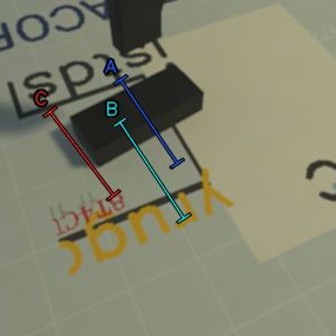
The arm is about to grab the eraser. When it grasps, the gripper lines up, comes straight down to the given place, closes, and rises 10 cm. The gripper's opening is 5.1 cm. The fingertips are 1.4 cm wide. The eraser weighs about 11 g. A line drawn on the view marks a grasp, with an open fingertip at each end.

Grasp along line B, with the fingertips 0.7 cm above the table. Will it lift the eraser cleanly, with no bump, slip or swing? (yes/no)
no
